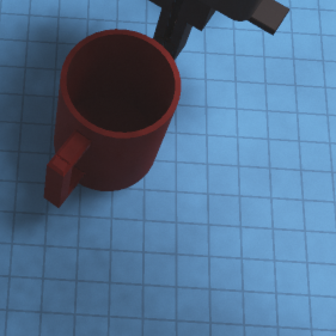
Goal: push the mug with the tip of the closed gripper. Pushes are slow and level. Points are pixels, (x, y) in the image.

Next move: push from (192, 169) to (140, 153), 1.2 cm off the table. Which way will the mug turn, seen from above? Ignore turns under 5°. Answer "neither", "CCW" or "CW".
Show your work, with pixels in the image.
In the image, it goes mostly left.
The center of mass is at (105, 125). Projected to the push's height, it's at (101, 142).
The push's line passes through the center of mass.
Pushing left, through the center of mass, slides it with almost no turn.
Answer: neither
